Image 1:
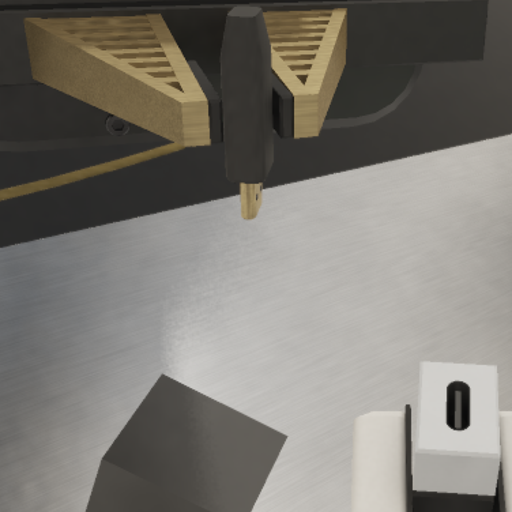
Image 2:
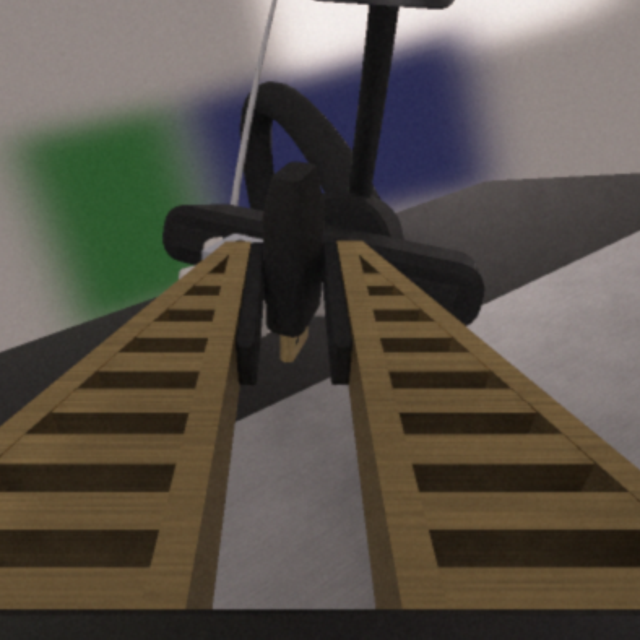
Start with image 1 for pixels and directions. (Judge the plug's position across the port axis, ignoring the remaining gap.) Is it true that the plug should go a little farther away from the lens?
No

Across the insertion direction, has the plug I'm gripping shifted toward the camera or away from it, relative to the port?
It has shifted away from the camera.

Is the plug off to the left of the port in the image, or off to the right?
It's off to the left.

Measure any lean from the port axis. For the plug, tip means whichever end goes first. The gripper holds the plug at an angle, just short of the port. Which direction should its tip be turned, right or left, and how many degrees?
Right, 2 degrees

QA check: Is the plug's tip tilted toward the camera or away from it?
The tip is tilted 11° toward the camera.

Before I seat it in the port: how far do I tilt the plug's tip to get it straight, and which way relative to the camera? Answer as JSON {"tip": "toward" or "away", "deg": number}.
{"tip": "away", "deg": 11}

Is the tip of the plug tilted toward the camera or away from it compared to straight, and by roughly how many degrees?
Toward the camera, 11°

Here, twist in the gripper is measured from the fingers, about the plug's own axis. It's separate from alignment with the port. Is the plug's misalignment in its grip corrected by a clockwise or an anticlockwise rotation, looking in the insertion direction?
Anticlockwise
